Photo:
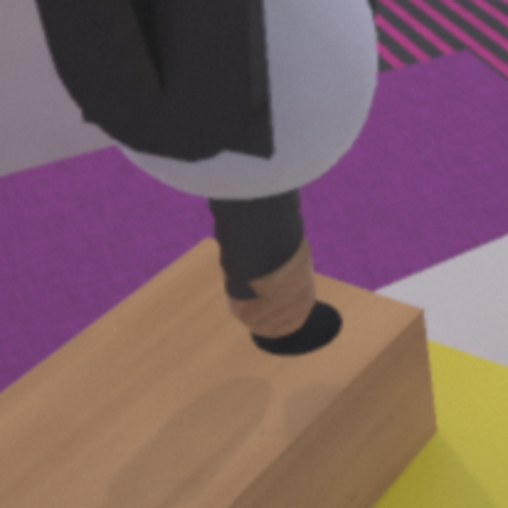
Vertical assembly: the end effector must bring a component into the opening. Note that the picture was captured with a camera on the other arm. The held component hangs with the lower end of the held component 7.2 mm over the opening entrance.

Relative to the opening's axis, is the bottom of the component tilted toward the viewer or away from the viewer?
away

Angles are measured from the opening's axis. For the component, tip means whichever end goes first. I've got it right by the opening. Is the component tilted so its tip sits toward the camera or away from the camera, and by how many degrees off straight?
Tip away from the camera, 5°

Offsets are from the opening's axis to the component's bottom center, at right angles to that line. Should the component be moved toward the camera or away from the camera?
away from the camera

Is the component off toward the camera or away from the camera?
toward the camera

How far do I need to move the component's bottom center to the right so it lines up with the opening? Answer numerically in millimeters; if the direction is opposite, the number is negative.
3

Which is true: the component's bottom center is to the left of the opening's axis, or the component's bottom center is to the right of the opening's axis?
left
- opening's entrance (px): [296, 326]
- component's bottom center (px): [275, 315]
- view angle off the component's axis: 48 deg
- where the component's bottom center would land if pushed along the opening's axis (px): [283, 352]
